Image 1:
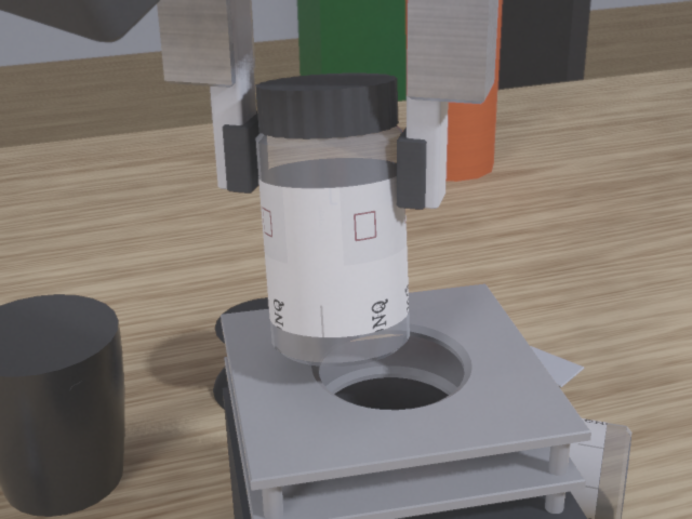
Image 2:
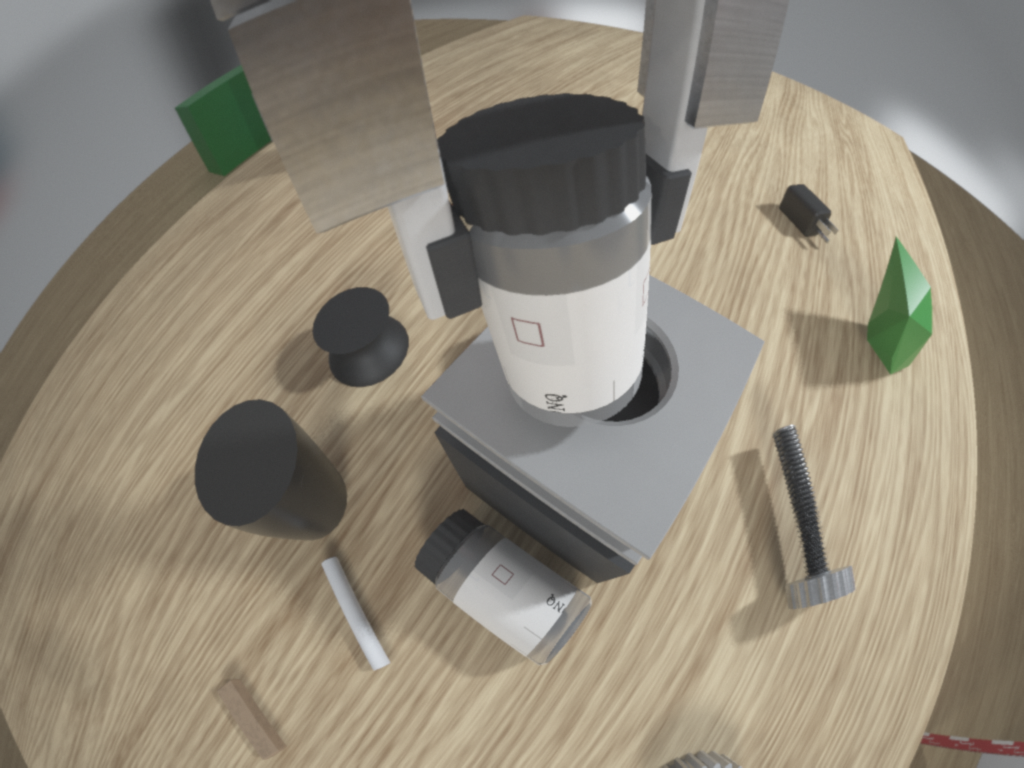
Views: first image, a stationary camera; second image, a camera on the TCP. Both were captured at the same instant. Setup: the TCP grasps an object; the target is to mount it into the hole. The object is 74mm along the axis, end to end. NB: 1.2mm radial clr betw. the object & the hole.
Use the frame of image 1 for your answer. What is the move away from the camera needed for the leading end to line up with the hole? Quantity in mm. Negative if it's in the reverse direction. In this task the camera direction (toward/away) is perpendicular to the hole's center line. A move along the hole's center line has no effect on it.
-2
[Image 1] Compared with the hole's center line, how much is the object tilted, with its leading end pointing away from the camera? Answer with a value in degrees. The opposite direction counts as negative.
-10
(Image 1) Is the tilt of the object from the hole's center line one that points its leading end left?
no
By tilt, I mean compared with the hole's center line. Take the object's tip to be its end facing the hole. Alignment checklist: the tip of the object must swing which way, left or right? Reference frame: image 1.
left
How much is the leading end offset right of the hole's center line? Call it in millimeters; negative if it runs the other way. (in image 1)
-14
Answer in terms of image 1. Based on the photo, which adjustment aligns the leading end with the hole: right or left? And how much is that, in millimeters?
right, 14 mm
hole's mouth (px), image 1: (391, 363)
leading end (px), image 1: (341, 342)
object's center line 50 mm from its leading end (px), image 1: (331, 169)
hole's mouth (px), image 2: (609, 359)
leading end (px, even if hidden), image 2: (574, 371)
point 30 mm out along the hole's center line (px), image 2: (625, 297)
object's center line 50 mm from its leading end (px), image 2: (555, 228)
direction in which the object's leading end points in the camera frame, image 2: [0.19, 0.57, 0.80]
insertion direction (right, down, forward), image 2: [0.05, 0.49, 0.87]
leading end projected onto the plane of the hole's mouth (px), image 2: (573, 381)
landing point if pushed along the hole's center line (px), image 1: (341, 359)
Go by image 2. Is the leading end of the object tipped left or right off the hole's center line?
right
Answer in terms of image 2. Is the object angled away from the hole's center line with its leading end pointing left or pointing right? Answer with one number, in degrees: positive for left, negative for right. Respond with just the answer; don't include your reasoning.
-9
